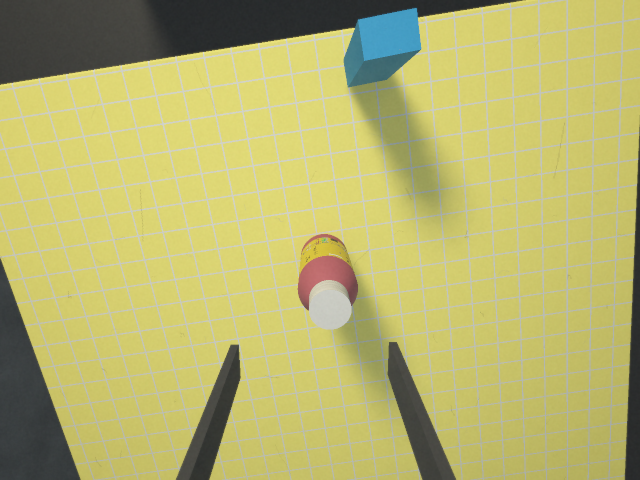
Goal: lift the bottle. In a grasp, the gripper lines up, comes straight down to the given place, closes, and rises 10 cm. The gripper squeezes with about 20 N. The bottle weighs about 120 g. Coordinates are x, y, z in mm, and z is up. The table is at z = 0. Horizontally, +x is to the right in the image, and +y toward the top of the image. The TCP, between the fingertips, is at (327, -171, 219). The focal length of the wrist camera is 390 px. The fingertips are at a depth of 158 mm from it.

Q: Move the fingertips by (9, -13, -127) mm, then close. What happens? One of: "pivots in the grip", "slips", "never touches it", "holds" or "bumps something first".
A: holds
